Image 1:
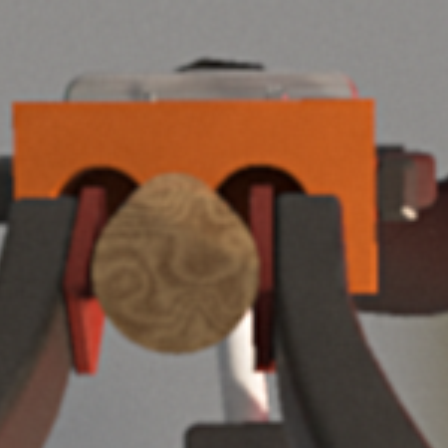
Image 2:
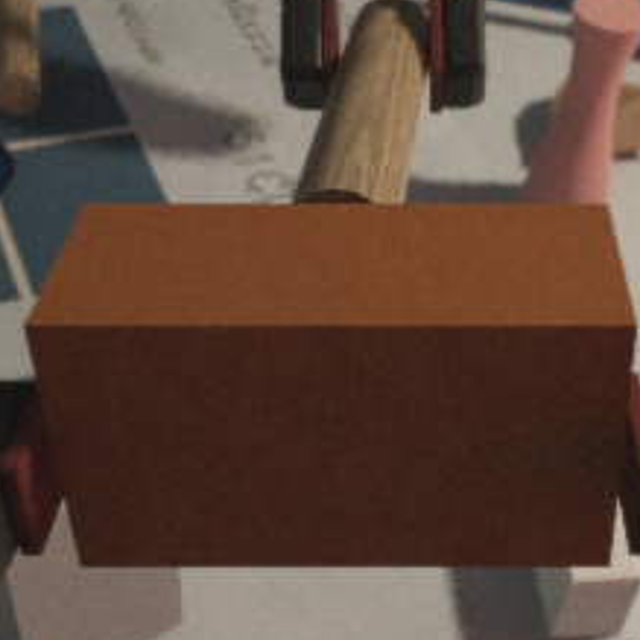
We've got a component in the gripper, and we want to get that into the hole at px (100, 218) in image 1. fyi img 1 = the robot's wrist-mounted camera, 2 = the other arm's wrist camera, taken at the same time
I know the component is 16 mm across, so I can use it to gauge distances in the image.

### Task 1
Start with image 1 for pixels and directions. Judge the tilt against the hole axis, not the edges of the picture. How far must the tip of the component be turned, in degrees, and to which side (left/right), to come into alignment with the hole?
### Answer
3 degrees, right
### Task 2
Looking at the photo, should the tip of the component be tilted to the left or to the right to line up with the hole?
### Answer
To the right.
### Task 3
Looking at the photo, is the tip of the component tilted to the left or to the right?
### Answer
To the left.
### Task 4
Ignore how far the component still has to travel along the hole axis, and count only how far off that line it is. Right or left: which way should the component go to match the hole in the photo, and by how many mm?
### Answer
Left, 14.2 mm
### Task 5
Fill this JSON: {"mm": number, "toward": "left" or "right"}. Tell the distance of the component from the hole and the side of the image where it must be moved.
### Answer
{"mm": 14.2, "toward": "left"}
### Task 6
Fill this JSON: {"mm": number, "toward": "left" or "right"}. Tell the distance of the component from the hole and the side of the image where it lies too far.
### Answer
{"mm": 14.2, "toward": "right"}
